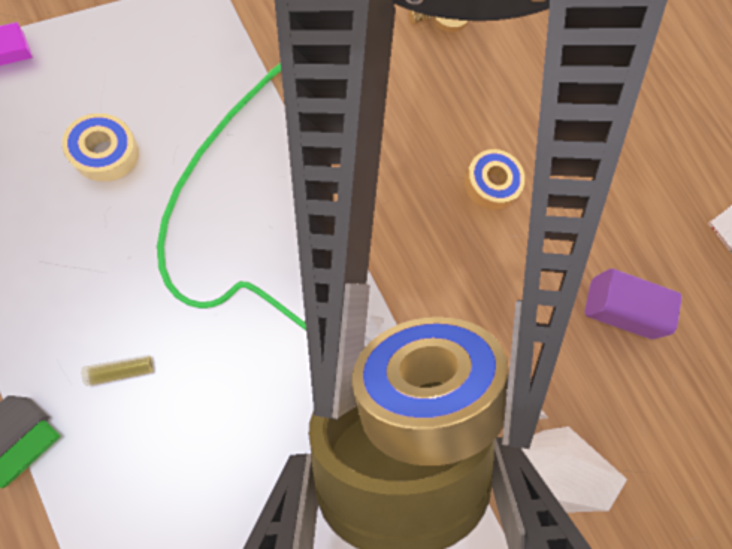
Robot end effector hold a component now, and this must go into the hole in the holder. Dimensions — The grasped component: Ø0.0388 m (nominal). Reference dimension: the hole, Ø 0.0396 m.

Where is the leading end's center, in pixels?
(434, 402)
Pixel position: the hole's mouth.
(401, 419)
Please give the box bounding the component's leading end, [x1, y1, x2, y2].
[361, 352, 509, 465]
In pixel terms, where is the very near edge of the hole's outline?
(400, 478)
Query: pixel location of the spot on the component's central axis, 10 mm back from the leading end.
(430, 375)
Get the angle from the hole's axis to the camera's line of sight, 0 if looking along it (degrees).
48°
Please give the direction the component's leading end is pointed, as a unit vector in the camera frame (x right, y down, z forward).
[0.13, 0.82, 0.56]
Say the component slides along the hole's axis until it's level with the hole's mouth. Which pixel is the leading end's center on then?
(434, 417)
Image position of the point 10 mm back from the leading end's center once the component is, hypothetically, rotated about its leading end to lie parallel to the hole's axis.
(434, 371)
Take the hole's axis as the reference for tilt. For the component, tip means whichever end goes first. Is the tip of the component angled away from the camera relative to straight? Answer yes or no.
yes
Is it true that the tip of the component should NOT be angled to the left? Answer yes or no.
no
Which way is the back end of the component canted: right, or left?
It's canted left.
